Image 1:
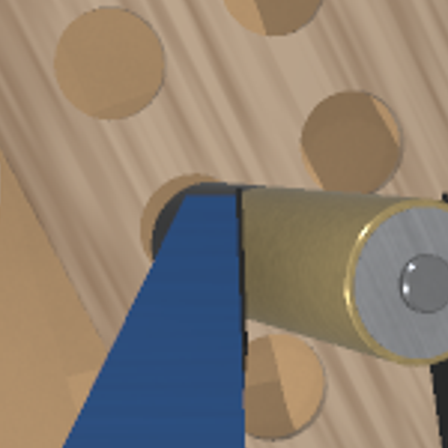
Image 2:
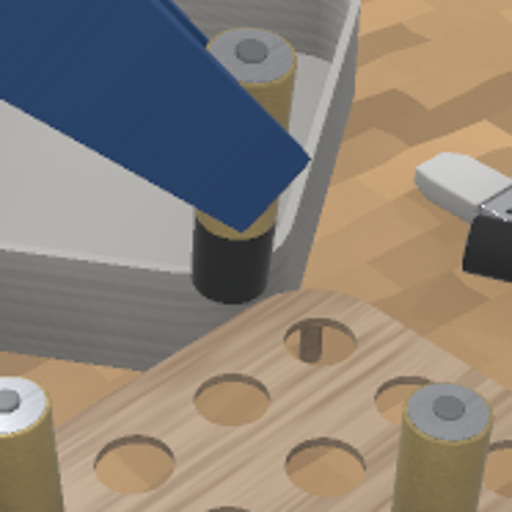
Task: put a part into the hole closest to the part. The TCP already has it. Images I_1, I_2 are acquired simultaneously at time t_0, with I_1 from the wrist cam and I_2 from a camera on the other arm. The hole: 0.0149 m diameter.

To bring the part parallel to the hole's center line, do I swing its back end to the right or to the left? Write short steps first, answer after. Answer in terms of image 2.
Tip at (229, 276)
50 mm back along its center line: (251, 54)
If it were straight, that would be at (228, 23)
The difference has a component of 22.1 px to the right
At about 6.47 px/mm, that's 22.1 / 6.47 = 3.4 mm
Its back end leans asin(3.4 / 50) = 4° that way, so its tip points to the left
=> left
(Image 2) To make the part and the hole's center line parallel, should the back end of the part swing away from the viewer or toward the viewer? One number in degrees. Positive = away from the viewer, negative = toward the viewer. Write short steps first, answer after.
If it were straight, the part would be seen about 52° from end-on
It's seen about 42° from end-on
Its back end leans 52 - 42 = 10° toward the viewer, so its tip points away from the viewer
=> 10
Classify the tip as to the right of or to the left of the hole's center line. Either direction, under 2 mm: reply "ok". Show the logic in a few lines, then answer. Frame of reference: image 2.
Tip at (229, 276), hole at (232, 399)
Gap along the axis ≈ 27.4 mm
Pushed straight in, it lands at (230, 387)
Its miss has a component of 2.0 px to the left
Scale that way ≈ 5.13 px/mm
Offset = 2.0 / 5.13 = 0.4 mm
=> ok
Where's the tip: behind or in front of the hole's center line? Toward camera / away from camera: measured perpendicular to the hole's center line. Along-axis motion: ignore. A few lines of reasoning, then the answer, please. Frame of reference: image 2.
Tip at (229, 276), hole at (232, 399)
Gap along the axis ≈ 27.4 mm
Pushed straight in, it lands at (230, 387)
Its miss has a component of 12.1 px away from the viewer
Scale that way ≈ 3.53 px/mm
Offset = 12.1 / 3.53 = 3.4 mm
=> behind
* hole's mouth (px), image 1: (194, 228)
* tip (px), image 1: (208, 243)
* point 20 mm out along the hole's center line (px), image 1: (224, 242)
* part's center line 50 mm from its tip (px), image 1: (423, 283)
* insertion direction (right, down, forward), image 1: [-0.21, -0.07, 0.98]
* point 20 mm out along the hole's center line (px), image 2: (232, 319)
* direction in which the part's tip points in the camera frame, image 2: [-0.08, 0.63, 0.77]
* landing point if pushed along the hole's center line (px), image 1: (169, 224)
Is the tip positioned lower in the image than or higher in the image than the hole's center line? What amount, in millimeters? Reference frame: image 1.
higher, 0.6 mm
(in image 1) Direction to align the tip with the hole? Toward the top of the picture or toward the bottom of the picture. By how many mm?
down, 0.6 mm
